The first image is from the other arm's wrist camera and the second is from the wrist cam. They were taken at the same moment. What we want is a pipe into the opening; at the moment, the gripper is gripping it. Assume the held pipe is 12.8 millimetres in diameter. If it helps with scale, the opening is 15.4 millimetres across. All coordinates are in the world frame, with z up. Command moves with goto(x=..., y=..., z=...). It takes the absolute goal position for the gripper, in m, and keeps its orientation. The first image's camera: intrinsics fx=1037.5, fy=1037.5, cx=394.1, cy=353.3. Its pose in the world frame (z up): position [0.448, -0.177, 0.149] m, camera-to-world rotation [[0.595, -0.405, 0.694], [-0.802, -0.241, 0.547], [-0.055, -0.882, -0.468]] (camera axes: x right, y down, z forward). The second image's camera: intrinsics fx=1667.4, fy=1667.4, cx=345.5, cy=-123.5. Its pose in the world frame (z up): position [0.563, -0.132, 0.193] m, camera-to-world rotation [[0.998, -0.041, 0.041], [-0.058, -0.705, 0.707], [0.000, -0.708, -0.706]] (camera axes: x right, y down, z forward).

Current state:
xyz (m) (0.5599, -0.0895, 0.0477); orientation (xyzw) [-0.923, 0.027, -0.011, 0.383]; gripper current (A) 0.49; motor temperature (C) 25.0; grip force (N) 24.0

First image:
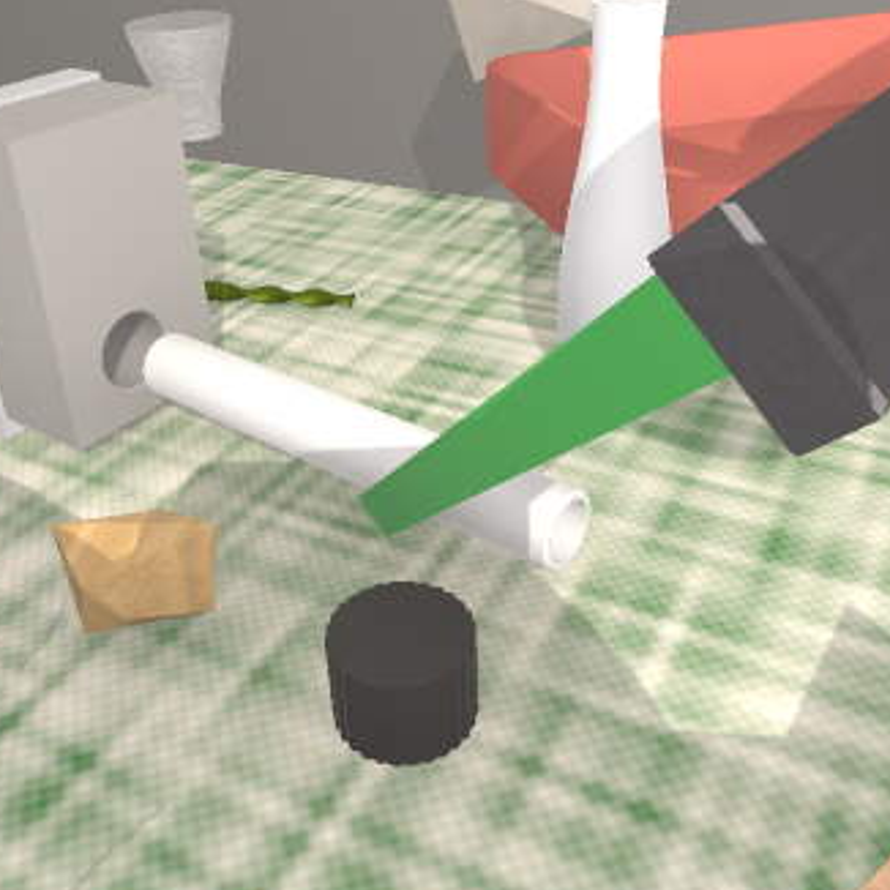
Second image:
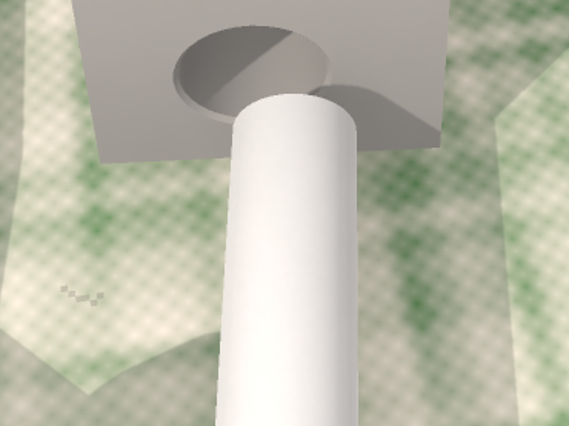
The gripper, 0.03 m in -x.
goto(x=0.5299, y=-0.0895, z=0.0477)
